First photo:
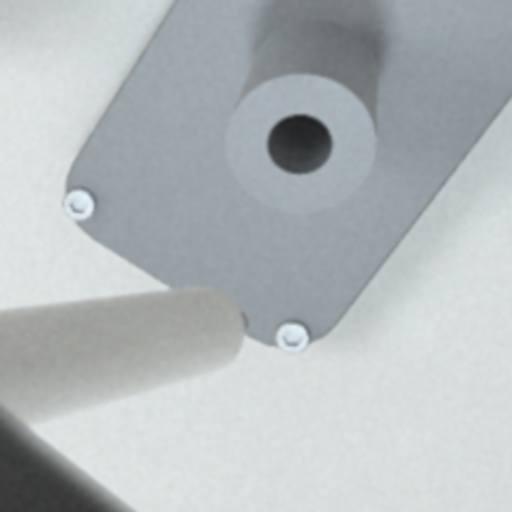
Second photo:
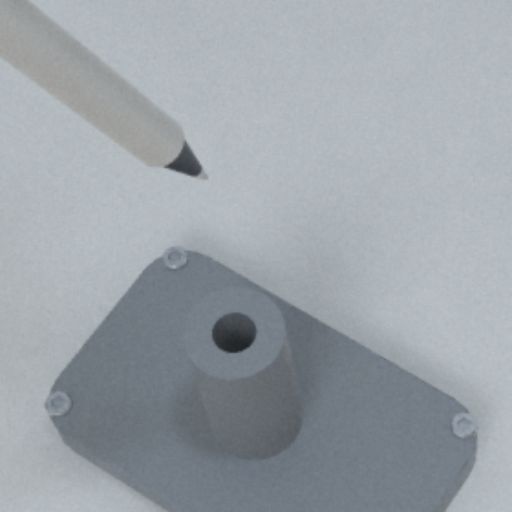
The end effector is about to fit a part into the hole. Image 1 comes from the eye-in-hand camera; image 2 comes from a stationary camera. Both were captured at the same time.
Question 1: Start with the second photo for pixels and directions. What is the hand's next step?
Tilt the part's back end 19 degrees to the right and 6 degrees away from the viewer, pivoting on its leading end. Move the part 2.4 mm to the left and 3.1 mm away from the viewer. Then push it straight in.
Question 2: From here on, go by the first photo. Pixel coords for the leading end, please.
(247, 320)
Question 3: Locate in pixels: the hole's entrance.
(299, 144)
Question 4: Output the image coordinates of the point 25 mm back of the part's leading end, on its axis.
(182, 333)
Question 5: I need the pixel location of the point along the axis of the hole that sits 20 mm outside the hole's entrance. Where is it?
(292, 180)
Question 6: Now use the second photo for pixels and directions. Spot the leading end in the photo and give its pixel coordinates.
(206, 178)
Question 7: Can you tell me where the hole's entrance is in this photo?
(234, 332)
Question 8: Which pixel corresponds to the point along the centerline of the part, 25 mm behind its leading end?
(142, 128)
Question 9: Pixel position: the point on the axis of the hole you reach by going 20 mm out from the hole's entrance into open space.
(222, 290)
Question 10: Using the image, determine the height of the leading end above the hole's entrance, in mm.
68.4
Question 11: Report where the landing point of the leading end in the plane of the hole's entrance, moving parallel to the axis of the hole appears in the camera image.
(248, 342)
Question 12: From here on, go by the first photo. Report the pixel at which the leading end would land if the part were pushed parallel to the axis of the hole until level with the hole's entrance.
(283, 164)
